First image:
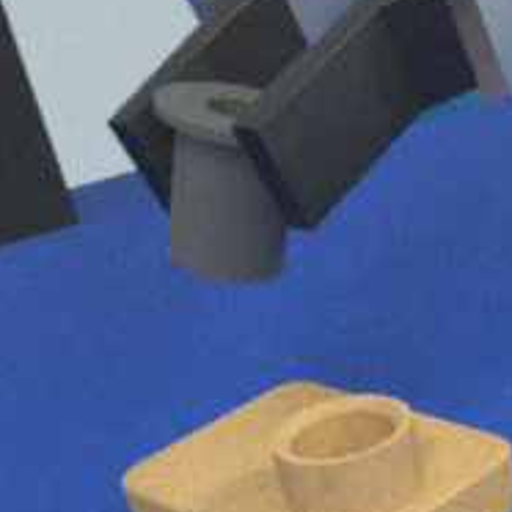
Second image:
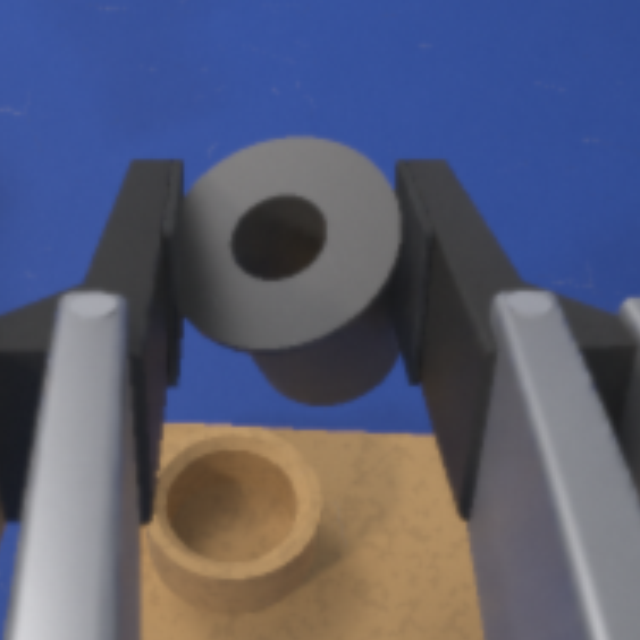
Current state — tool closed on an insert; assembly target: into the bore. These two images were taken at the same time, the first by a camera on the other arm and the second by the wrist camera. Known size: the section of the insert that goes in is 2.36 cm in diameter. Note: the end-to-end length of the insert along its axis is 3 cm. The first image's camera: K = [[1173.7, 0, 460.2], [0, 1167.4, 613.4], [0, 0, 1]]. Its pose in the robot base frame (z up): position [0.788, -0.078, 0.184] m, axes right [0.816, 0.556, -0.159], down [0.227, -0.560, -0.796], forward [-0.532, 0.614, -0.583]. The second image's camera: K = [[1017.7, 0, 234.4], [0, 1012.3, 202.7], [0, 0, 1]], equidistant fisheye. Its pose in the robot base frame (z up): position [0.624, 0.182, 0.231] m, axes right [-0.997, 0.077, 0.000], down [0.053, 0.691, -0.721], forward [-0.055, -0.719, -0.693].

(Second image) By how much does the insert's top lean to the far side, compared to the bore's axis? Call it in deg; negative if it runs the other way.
-13
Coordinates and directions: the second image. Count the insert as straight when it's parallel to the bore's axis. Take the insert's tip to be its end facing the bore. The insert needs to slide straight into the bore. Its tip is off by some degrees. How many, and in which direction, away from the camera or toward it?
13 degrees, away from the camera.
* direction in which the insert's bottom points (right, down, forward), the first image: [-0.20, 0.77, 0.60]
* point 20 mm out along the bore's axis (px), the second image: (231, 440)
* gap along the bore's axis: 39.9 mm
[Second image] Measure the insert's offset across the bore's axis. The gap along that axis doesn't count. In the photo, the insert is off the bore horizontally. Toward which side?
The right side
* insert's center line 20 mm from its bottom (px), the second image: (297, 273)
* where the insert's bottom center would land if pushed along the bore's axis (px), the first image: (275, 428)
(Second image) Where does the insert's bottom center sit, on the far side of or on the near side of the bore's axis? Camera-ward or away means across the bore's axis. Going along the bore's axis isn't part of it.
far side
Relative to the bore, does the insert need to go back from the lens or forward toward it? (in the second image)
Forward toward the lens, 7.3 mm.
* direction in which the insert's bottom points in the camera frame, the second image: [0.29, 0.53, 0.79]
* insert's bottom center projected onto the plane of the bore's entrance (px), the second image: (313, 469)
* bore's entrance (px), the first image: (340, 428)
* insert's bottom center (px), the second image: (329, 335)
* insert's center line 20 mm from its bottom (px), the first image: (235, 161)
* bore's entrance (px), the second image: (231, 499)
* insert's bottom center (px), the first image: (226, 258)
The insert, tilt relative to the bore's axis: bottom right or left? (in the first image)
left
